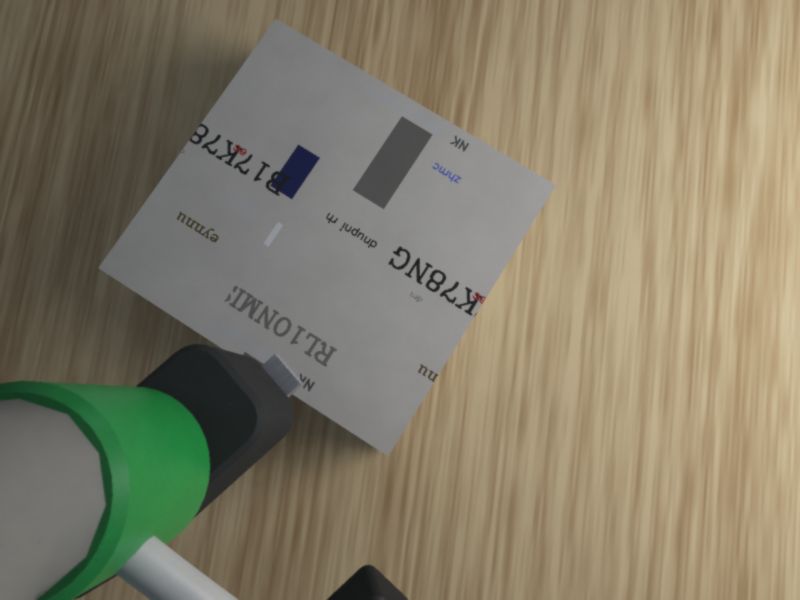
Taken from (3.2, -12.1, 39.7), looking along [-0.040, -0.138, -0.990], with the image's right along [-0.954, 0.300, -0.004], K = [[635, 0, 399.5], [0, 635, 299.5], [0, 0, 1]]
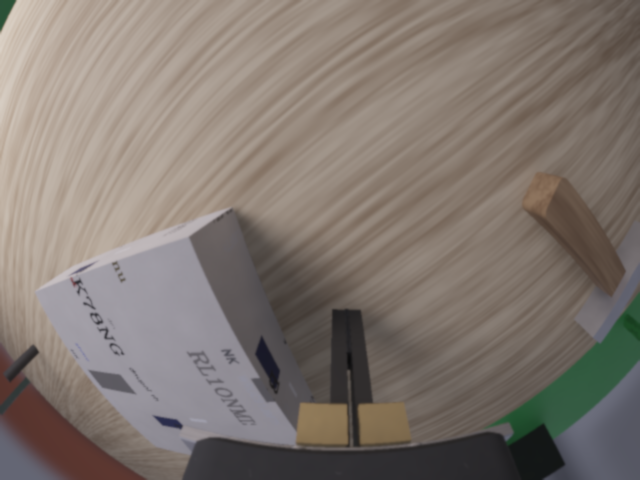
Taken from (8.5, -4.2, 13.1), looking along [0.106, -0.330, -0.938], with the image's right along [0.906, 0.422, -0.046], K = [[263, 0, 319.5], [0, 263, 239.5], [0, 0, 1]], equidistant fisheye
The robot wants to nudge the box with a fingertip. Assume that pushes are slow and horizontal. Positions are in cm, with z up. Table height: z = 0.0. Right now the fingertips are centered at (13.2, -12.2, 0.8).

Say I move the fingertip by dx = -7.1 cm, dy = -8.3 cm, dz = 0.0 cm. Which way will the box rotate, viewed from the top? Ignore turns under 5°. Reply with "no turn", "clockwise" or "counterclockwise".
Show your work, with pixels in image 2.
The push goes from (345, 317) to (205, 357).
In image 2, it goes mostly left.
The center of mass is at (172, 373). Projected to the push's height, it's at (181, 359).
The push's line passes through the center of mass.
Pushing left, through the center of mass, slides it with almost no turn.
Answer: no turn

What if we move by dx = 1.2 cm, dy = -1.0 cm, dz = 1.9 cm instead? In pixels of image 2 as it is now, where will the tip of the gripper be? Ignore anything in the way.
(357, 356)

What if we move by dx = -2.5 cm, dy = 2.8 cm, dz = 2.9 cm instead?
(326, 289)

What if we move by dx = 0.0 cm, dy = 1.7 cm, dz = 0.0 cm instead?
(360, 295)

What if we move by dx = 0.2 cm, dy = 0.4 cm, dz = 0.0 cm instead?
(352, 312)

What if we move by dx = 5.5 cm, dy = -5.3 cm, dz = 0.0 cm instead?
(377, 390)
